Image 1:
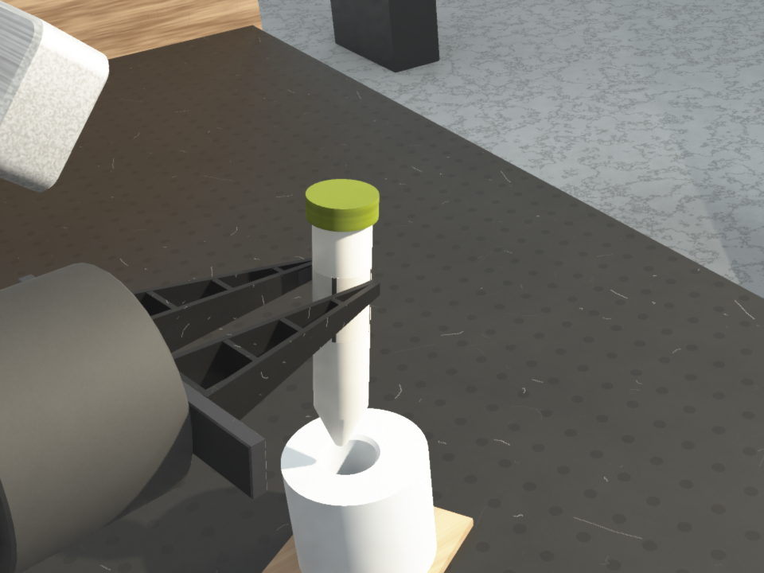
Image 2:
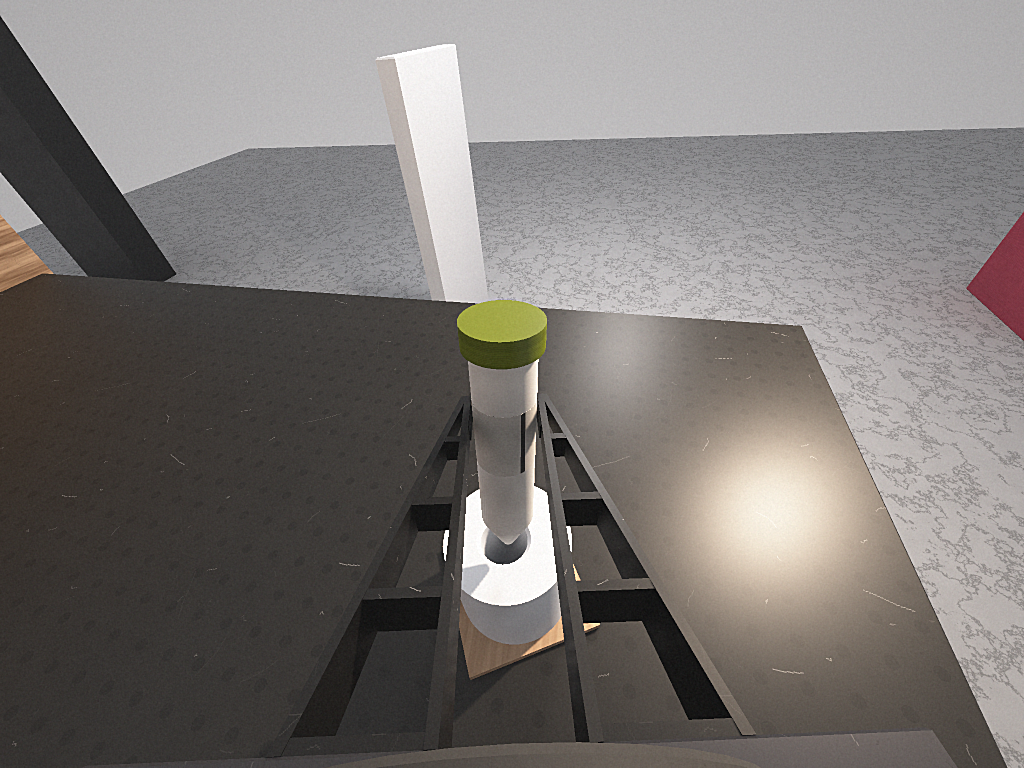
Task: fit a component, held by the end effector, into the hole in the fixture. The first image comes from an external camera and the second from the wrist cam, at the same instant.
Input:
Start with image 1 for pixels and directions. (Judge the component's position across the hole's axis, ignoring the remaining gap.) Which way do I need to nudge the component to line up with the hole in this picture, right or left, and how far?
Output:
Right, 3.0 mm
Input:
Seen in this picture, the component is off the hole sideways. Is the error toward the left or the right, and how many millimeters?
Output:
Toward the left, 3.0 mm
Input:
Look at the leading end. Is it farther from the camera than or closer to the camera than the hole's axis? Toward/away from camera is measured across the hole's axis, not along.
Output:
Closer
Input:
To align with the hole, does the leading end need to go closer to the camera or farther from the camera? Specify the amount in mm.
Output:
Farther, 6.2 mm
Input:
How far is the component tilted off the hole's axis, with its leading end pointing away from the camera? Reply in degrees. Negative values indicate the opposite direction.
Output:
-1
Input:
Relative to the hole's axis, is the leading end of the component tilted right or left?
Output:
Left
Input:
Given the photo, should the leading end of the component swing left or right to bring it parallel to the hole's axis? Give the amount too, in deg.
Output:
Right, 7°
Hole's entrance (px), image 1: (349, 454)
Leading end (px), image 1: (340, 442)
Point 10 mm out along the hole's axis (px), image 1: (346, 436)
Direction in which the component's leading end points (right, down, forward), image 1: [-0.03, 0.87, 0.49]
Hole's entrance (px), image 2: (503, 539)
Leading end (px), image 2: (508, 538)
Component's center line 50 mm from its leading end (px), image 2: (506, 466)
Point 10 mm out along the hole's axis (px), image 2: (501, 529)
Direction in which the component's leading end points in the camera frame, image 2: [0.01, 0.81, 0.59]
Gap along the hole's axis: 12.2 mm
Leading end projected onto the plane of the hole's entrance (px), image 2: (510, 550)
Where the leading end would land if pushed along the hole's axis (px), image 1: (343, 464)
